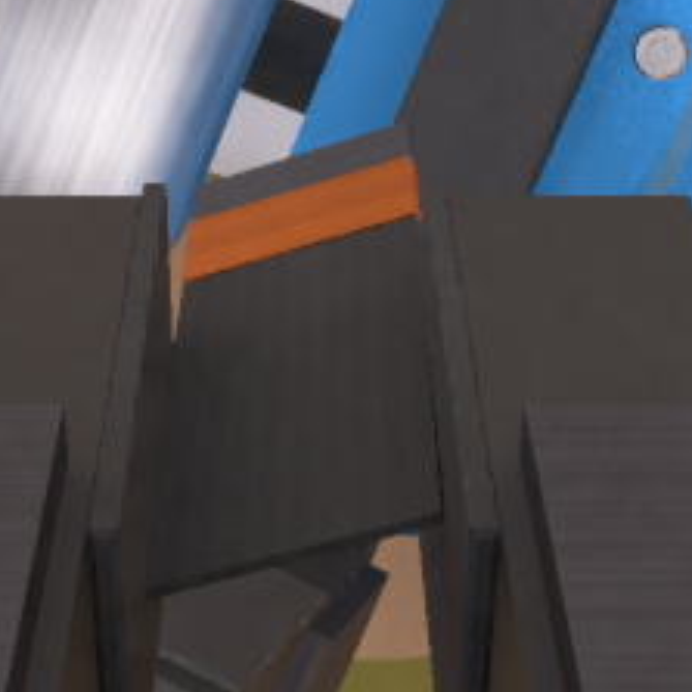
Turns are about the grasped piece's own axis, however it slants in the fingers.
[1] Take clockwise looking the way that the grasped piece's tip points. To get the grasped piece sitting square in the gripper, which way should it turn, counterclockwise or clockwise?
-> clockwise

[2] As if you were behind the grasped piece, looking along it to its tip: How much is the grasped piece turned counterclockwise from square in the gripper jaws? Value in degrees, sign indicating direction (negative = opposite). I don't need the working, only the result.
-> 20

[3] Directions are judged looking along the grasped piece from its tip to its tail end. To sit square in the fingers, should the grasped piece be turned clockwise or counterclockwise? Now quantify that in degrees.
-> counterclockwise, 20 deg

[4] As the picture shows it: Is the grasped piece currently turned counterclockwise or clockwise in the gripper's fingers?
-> counterclockwise
